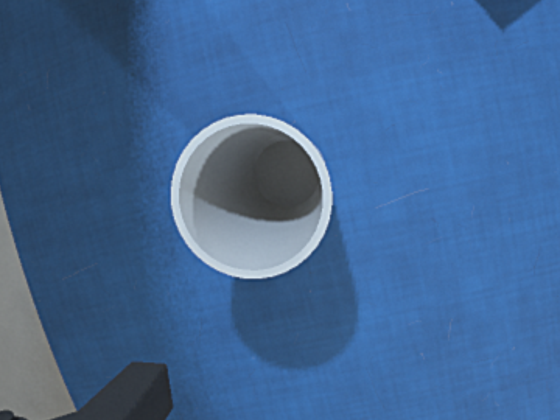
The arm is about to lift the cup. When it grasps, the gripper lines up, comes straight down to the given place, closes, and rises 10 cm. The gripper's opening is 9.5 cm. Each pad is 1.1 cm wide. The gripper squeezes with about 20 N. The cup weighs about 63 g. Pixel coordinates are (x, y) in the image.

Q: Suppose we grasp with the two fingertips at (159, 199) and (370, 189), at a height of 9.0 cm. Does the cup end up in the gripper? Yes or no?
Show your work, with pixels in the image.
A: Way in: clear.
The fingers overlap it by 1.9 cm from their tips.
Width at the pads: 6.5 cm
Once gripped, the pads press on it head-on.
Weight: about 63 g
Center of mass: (272, 182), 0.2 cm horizontally from the middle of where it's gripped
The pads can hold that.
Answer: Yes
